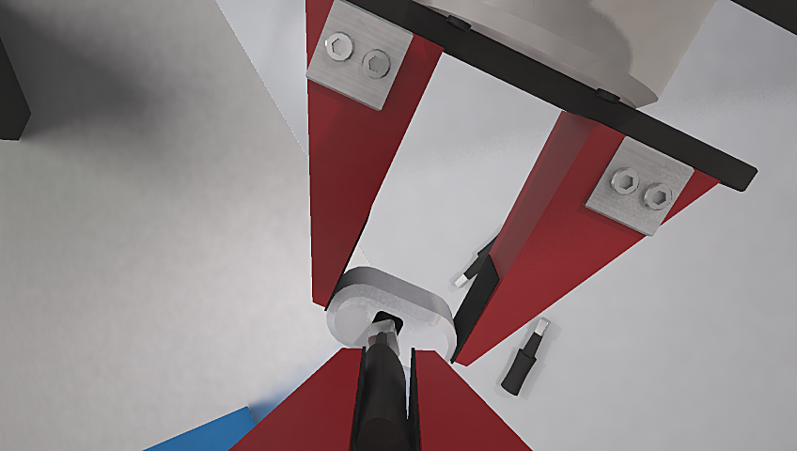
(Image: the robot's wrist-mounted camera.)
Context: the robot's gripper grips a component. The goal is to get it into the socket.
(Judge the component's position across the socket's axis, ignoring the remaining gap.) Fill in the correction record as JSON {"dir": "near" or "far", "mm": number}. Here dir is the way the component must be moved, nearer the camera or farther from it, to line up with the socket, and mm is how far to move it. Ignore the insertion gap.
{"dir": "near", "mm": 1.3}

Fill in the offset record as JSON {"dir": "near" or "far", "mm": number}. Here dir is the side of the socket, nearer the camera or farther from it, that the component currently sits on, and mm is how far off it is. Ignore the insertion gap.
{"dir": "far", "mm": 1.3}

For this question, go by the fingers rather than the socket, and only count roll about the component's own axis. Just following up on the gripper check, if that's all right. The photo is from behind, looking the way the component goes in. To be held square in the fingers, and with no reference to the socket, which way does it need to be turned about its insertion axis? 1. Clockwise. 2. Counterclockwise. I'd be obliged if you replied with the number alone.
1

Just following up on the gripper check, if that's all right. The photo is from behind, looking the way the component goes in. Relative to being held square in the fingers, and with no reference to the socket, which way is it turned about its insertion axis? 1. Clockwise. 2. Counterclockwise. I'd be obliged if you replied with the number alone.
2

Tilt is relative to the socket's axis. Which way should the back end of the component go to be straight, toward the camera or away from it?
Away from the camera, by 9°.

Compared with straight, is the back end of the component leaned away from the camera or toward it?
Toward the camera

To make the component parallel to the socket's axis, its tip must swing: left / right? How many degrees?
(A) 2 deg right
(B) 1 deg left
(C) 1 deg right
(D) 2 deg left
A

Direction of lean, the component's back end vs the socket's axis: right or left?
right

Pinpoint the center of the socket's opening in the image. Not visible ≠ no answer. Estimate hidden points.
(386, 327)

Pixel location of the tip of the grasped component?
(383, 333)

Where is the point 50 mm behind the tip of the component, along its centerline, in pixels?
(385, 430)

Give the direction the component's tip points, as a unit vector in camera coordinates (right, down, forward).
[-0.03, -0.09, 1.00]

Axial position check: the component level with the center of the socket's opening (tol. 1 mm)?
yes

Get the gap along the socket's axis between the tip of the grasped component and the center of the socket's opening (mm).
0.7 mm

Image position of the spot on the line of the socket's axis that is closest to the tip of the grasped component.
(385, 328)

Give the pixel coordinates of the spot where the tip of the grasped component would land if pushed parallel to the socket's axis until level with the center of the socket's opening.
(383, 331)
